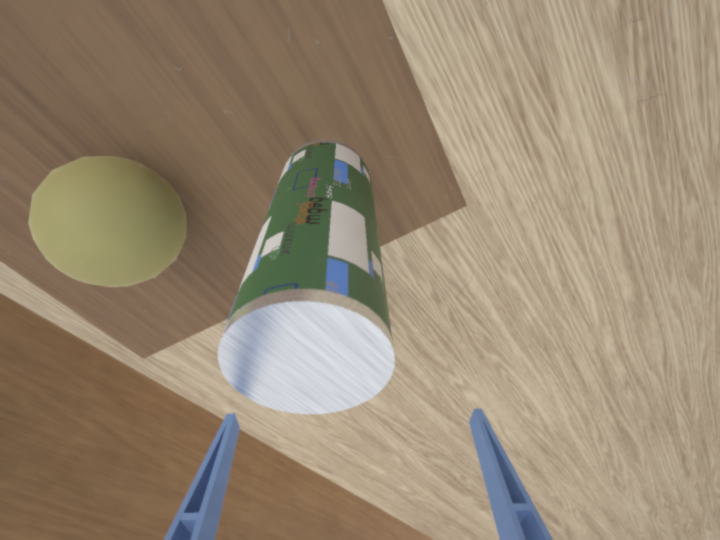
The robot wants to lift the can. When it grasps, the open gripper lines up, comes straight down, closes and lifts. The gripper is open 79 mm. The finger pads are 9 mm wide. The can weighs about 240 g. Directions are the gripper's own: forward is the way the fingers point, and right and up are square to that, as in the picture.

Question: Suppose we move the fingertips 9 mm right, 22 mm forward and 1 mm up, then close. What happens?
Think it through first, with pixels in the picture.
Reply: Open fingertips: [274, 364] and [480, 361]
Their height above the table: 116 mm
Way in: a finger hits the can at [257, 403].
Answer: A finger hits the can on the way in.

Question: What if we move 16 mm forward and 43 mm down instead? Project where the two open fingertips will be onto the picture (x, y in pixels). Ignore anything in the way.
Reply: [264, 438] and [442, 434]

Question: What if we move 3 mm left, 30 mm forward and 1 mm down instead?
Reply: [247, 350] and [443, 348]

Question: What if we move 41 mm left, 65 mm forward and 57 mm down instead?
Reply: [211, 369] and [350, 367]

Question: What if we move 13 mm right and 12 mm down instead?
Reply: [281, 438] and [501, 433]

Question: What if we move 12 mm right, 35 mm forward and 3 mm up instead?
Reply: [287, 334] and [479, 332]

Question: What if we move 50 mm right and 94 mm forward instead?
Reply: [371, 257] and [513, 256]

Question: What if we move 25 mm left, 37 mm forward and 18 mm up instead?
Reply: [186, 304] and [391, 302]

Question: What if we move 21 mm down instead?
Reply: [248, 451] and [460, 446]
